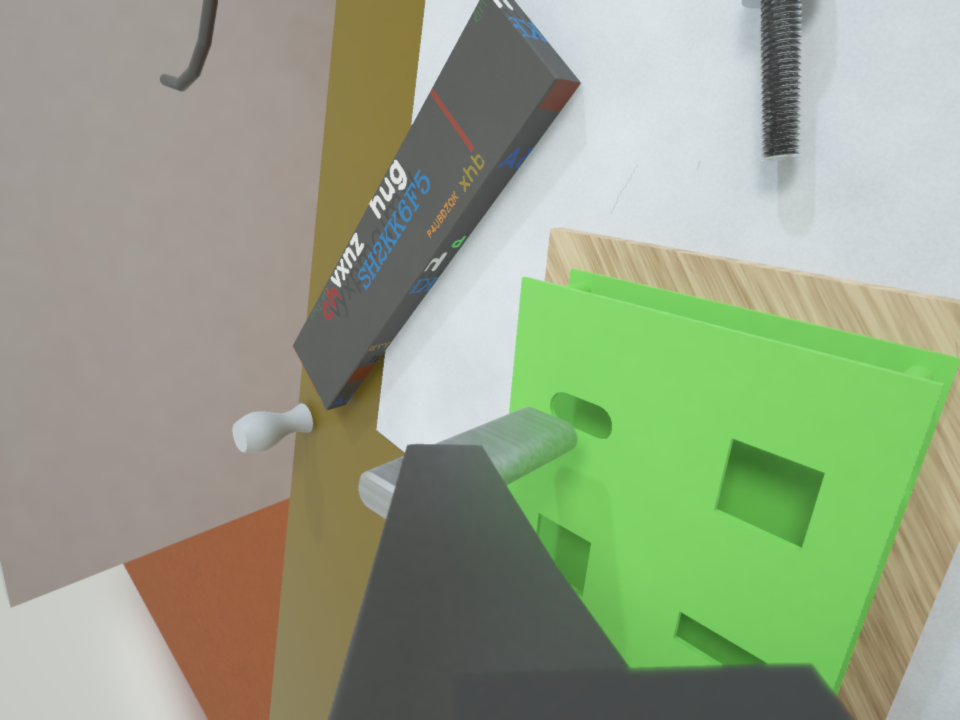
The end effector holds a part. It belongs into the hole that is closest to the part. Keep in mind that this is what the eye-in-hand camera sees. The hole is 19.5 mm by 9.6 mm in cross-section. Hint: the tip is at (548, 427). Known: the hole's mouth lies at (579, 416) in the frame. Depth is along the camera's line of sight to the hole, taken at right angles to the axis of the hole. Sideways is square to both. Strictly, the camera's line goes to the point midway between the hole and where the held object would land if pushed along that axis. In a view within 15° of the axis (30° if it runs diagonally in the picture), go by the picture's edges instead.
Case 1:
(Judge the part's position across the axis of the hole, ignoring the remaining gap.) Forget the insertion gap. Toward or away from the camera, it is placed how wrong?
Too far away from the camera
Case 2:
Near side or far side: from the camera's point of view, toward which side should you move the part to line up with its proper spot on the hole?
Near side
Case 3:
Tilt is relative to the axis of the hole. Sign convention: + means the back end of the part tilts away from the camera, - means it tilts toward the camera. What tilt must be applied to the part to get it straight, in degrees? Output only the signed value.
+3
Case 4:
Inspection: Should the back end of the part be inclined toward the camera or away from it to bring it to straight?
The back end should be inclined 3° away from the camera.
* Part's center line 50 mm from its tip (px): (397, 498)
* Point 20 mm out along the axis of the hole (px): (531, 438)
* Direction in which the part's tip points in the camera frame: [0.65, -0.18, 0.73]
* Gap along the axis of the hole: 0.011 m
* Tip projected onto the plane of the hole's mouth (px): (574, 415)
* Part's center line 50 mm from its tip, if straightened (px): (388, 500)
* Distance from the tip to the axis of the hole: 0.002 m
